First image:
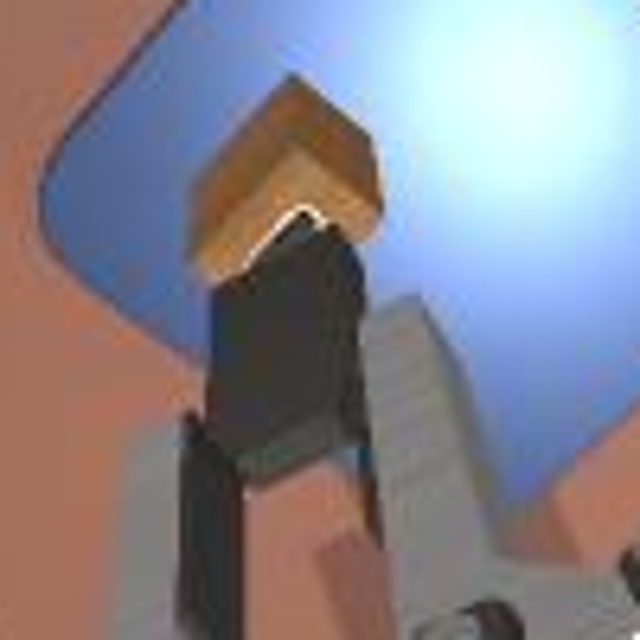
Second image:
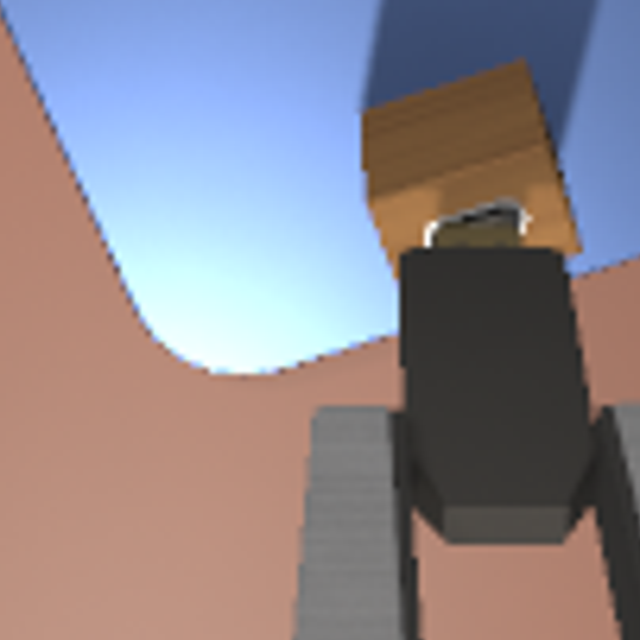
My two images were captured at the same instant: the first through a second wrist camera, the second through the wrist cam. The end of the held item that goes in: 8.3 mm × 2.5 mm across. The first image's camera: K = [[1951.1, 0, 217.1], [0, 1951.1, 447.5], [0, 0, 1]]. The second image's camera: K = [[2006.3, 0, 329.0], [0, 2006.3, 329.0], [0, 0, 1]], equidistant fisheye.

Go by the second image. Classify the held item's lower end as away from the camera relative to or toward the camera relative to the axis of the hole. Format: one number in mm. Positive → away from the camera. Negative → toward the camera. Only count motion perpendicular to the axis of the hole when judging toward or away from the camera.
0

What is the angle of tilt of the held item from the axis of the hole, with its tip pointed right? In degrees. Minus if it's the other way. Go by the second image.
2

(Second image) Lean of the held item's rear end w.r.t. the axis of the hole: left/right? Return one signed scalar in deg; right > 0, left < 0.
-2

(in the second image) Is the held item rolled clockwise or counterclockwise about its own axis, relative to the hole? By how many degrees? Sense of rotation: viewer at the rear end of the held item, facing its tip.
clockwise, 19 degrees

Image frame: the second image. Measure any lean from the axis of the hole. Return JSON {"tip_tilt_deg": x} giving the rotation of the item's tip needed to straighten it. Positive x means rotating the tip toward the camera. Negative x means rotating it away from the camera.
{"tip_tilt_deg": -3}

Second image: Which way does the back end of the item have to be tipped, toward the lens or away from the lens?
Toward the lens
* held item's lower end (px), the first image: (284, 251)
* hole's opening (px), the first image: (285, 245)
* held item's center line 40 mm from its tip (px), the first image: (292, 432)
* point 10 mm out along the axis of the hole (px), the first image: (288, 289)
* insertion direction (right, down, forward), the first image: [0.00, -0.53, 0.85]
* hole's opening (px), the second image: (475, 229)
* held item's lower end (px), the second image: (477, 236)
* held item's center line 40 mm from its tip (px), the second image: (503, 496)
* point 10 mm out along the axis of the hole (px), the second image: (483, 278)
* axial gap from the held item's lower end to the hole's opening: 1 mm
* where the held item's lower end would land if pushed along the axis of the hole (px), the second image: (476, 229)
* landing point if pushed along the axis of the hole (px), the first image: (284, 245)

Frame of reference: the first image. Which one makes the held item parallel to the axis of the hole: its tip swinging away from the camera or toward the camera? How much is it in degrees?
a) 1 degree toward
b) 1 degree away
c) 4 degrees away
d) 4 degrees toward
d
